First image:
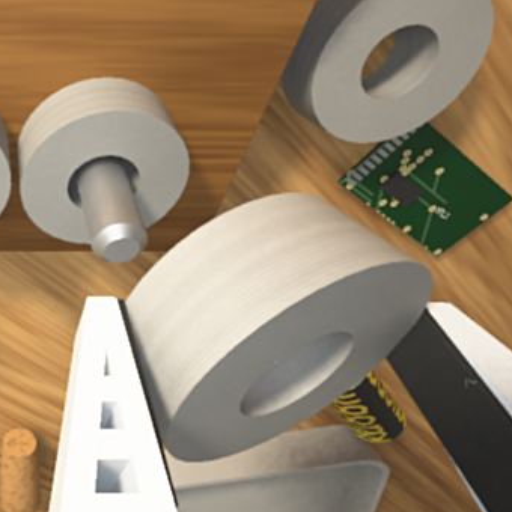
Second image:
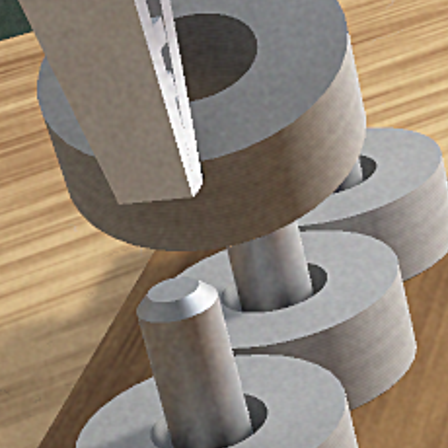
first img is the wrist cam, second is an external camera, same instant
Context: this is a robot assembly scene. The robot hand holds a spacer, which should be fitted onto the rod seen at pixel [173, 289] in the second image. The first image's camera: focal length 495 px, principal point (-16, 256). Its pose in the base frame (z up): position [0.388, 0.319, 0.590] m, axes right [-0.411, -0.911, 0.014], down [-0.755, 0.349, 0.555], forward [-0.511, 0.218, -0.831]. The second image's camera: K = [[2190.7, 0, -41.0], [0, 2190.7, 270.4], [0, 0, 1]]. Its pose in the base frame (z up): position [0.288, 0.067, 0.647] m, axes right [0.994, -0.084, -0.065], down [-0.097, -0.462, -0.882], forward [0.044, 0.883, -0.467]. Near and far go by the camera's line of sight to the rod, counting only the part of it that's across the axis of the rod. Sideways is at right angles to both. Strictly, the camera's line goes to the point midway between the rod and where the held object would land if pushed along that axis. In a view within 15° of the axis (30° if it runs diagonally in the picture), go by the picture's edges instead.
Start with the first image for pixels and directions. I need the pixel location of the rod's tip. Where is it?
(121, 250)
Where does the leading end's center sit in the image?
(221, 301)
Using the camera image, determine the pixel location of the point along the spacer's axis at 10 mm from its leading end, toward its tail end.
(272, 352)
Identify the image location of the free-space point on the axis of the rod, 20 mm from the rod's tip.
(145, 336)
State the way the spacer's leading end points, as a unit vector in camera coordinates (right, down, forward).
[-0.33, -0.62, 0.71]
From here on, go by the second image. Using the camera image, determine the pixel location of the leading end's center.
(213, 144)
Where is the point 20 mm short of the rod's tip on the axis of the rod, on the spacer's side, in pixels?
(136, 150)
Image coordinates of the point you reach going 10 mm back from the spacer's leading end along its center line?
(196, 82)
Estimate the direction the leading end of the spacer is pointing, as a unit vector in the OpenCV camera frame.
[0.28, 0.69, 0.67]
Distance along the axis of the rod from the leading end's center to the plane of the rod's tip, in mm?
22.6 mm
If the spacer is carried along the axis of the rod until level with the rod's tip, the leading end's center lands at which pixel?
(253, 307)
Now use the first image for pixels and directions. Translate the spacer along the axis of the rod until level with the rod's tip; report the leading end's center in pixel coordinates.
(177, 200)
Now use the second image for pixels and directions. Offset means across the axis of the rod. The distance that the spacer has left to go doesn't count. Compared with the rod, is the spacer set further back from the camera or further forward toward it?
Further forward
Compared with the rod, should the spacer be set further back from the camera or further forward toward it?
Further back
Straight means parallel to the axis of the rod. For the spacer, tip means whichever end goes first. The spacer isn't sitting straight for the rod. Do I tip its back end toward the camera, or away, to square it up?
Away
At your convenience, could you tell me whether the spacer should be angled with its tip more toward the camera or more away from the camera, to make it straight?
Toward
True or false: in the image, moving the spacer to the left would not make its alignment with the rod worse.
True
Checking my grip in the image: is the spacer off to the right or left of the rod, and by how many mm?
Right, 9.4 mm
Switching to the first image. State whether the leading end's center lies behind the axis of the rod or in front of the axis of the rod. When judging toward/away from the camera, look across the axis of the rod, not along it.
In front
